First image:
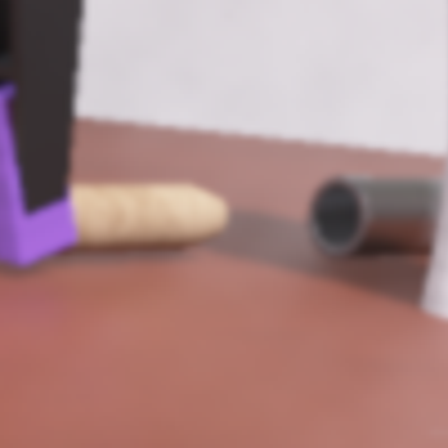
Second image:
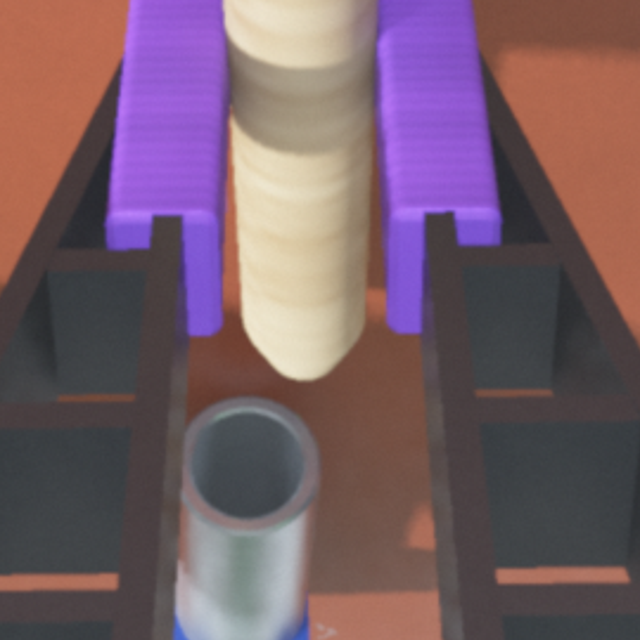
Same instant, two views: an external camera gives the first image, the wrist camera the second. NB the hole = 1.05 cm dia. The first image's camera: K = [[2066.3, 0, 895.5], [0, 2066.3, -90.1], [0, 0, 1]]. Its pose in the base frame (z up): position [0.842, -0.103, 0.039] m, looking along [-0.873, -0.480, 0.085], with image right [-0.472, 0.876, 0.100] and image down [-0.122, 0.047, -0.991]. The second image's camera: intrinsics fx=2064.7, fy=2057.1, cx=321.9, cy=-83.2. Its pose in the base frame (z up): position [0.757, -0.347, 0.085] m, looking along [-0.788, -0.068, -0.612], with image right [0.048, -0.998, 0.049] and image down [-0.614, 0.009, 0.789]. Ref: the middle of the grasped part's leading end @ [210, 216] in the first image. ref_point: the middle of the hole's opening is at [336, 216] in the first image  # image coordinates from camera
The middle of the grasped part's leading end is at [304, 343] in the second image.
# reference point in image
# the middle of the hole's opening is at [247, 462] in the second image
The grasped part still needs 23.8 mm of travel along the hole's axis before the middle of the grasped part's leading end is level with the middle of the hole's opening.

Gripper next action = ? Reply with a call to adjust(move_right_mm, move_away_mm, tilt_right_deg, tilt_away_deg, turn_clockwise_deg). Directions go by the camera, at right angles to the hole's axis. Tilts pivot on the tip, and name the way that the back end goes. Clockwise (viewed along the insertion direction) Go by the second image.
adjust(-4.3, -0.9, 3, 0, 0)
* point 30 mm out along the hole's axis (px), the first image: [201, 217]
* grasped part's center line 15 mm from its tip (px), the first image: [140, 218]
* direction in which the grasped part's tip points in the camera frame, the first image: [0.43, 0.12, 0.89]
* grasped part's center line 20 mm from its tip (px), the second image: [303, 226]
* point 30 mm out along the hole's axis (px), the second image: [254, 315]
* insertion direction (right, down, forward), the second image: [-0.05, 0.61, 0.79]
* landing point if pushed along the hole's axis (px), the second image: [294, 457]
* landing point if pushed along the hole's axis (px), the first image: [316, 215]
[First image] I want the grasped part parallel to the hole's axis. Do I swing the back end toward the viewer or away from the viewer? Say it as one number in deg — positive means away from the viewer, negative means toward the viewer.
3
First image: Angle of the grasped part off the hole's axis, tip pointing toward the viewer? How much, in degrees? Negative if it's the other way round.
-3
